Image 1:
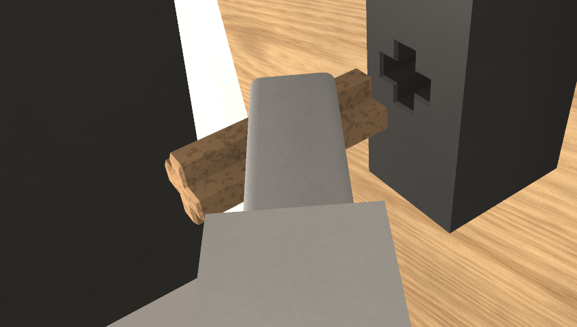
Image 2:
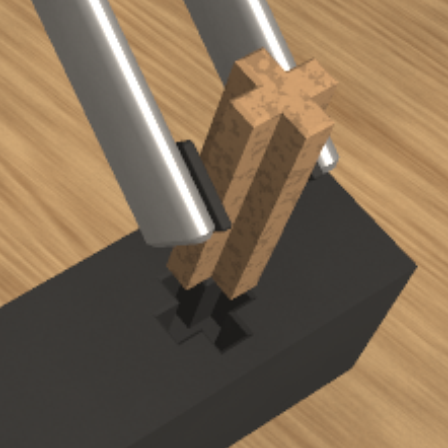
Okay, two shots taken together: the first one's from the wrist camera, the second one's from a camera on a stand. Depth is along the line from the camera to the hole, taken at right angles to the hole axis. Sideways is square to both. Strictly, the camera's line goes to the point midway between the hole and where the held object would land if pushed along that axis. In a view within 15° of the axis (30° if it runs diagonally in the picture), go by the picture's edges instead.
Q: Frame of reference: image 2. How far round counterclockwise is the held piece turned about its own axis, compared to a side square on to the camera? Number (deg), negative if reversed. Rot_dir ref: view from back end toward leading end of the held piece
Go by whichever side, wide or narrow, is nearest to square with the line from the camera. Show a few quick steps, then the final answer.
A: Across its leading end, its midline runs from (185, 227) to (239, 291)
Square to the camera, that would run from (171, 242) to (253, 276)
So it's rolled about 32° clockwise
=> -32

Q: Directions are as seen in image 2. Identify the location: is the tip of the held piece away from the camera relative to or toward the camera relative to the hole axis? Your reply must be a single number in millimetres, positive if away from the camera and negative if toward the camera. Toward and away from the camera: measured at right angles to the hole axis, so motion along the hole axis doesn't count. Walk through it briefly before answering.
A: Image 2: leading end at (212, 259), hole at (204, 305)
Image 1: leading end at (367, 101), hole at (403, 78)
Let g be the gap along the axis, d the offset away from image 2's camera, and s the offset to the right in image 2
s ≈ -1.9 mm
In image 2 it looks 8.0 mm out along the axis: 0.52 g + 0.85 d + 0.01 s = 8.0
In image 1 it looks 10.1 mm out along the axis: 0.82 g + 0.07 d + 0.57 s = 10.1
Solving: g = 13.5 mm, d = 1.2 mm
=> 1.2

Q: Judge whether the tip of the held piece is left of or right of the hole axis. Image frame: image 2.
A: left

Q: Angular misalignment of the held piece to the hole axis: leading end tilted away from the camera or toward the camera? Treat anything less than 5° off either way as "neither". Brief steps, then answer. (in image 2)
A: If it were straight, the held piece would be seen about 33° from end-on
It's seen about 34° from end-on
Its back end leans 34 - 33 = 1° away from the camera, so its leading end points toward the camera
=> neither
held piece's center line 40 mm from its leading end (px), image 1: (221, 172)
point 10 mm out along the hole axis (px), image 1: (372, 92)
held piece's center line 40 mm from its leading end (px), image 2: (269, 126)
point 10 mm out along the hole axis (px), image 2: (216, 278)
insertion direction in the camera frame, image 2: [-0.02, 0.55, 0.83]
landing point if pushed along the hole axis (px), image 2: (197, 296)
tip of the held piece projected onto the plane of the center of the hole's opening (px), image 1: (409, 81)

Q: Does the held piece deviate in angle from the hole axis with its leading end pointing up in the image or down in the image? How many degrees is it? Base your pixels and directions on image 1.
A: up, 1°

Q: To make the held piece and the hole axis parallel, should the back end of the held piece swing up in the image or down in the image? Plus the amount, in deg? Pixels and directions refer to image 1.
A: up, 1°

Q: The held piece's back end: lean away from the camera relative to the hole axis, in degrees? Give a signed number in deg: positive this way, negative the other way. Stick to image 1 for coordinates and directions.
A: 1
